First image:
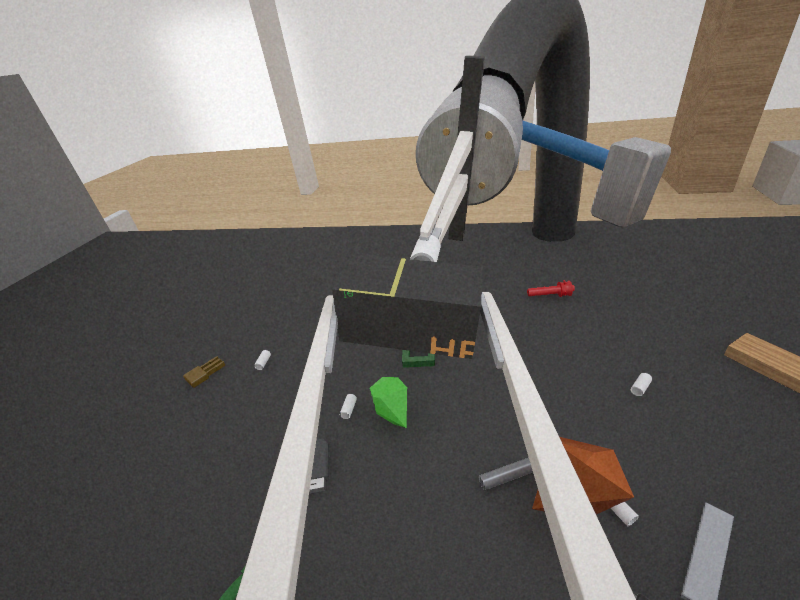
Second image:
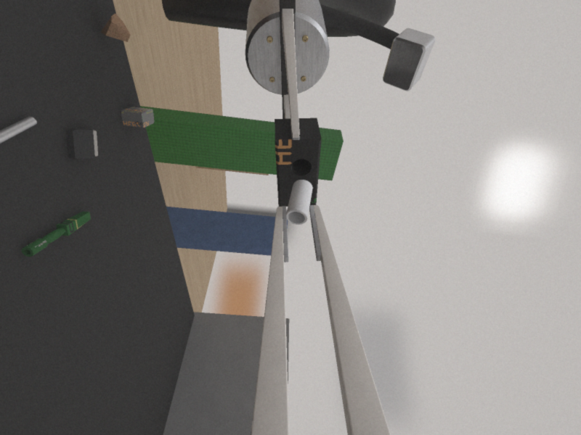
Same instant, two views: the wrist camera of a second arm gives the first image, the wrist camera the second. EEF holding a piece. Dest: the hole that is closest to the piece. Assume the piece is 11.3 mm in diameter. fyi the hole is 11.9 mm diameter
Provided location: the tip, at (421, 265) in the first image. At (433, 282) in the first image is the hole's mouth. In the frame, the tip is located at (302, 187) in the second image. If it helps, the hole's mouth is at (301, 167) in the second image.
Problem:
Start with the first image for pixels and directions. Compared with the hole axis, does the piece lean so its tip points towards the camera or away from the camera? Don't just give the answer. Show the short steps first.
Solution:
Tip at (421, 265)
20 mm back along its center line: (427, 248)
If it were straight, that would be at (427, 240)
The difference has a component of 7.5 px away from the camera
At about 1.87 px/mm, that's 7.5 / 1.87 = 4.0 mm
Its rear end leans asin(4.0 / 20) = 12° that way, so its tip points towards the camera
Final answer: Towards
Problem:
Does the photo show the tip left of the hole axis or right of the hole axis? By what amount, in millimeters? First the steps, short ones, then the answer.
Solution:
Tip at (421, 265), hole at (433, 282)
Gap along the axis ≈ 10.5 mm
Pushed straight in, it lands at (418, 280)
Its miss has a component of 15.3 px left
Scale that way ≈ 2.53 px/mm
Offset = 15.3 / 2.53 = 6.0 mm
Final answer: Left, 6.0 mm
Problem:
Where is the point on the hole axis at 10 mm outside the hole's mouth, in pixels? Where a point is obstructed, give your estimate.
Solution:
(436, 267)
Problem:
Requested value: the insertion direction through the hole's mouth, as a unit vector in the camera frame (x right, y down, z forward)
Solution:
[-0.18, 0.63, -0.76]
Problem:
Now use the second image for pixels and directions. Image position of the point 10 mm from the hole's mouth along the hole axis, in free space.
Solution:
(302, 178)
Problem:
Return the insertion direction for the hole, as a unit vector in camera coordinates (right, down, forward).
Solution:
[-0.04, -0.72, 0.69]
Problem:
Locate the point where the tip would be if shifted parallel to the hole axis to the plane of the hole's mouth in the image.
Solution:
(301, 175)
